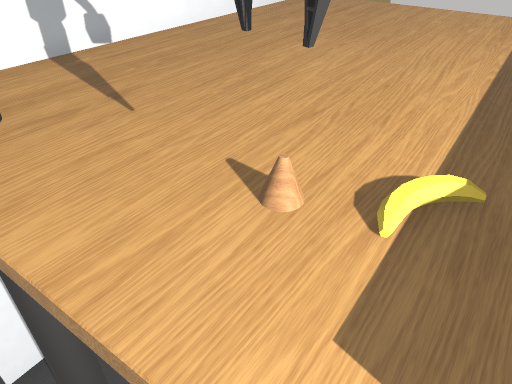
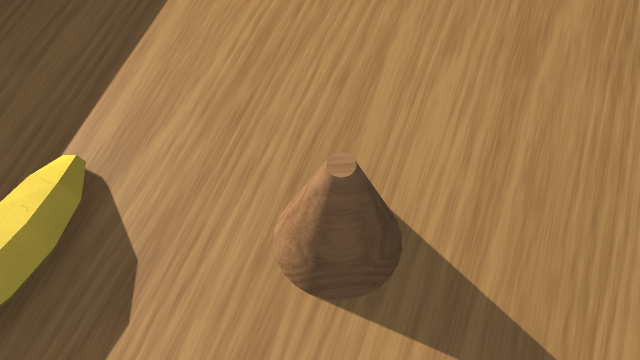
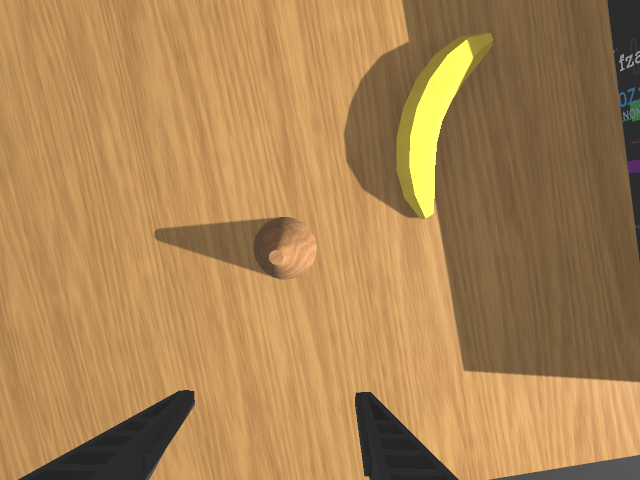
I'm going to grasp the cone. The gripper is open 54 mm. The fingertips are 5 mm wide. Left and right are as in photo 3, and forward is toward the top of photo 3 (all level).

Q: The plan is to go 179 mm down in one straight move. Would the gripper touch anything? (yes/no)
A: yes
